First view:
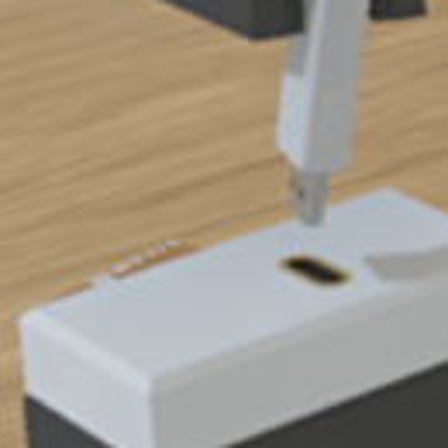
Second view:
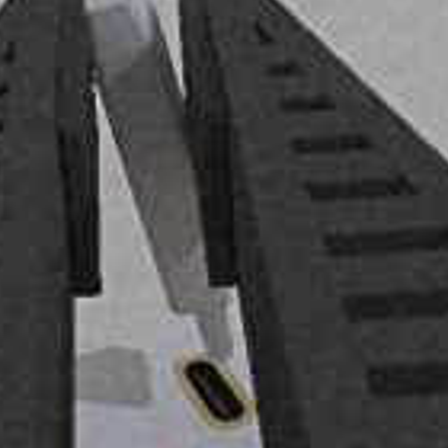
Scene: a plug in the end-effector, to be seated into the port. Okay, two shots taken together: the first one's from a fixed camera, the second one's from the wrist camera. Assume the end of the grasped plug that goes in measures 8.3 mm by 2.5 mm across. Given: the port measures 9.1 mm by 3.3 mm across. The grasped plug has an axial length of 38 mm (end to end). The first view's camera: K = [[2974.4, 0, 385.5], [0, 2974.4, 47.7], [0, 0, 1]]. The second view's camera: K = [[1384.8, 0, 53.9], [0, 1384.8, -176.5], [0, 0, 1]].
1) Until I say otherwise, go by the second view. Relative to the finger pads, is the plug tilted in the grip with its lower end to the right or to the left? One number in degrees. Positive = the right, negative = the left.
11
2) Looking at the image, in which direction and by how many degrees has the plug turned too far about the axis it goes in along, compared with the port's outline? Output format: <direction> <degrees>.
clockwise 21
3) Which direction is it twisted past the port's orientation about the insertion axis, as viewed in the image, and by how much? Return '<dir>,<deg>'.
clockwise,21
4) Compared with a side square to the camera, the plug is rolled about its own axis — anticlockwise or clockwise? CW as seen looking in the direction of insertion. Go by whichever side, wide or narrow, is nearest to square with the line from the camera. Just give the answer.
Clockwise
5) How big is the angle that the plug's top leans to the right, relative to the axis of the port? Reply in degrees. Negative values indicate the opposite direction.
-11
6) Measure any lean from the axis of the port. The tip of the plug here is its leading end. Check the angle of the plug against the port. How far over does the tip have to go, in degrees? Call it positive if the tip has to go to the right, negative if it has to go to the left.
-11°
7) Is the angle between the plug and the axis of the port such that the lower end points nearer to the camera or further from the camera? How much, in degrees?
4° further
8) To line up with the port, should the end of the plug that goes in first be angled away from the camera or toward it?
toward
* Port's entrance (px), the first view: (315, 271)
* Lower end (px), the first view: (304, 216)
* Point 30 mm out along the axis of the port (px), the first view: (298, 25)
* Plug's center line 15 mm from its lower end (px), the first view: (319, 90)
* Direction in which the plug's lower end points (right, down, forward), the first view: [-0.12, 0.96, 0.23]
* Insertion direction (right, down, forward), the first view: [0.05, 0.94, 0.34]
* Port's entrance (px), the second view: (213, 390)
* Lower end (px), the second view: (217, 331)
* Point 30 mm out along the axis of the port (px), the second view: (194, 109)
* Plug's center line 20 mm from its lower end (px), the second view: (162, 156)
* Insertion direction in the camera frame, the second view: [0.09, 0.95, 0.29]
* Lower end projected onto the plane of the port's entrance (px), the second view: (221, 392)
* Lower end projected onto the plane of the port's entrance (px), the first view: (307, 271)
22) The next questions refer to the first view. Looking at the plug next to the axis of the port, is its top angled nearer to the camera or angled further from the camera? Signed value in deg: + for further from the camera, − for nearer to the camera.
6
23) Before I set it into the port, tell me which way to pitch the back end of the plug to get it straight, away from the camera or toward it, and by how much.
Toward the camera by 6°
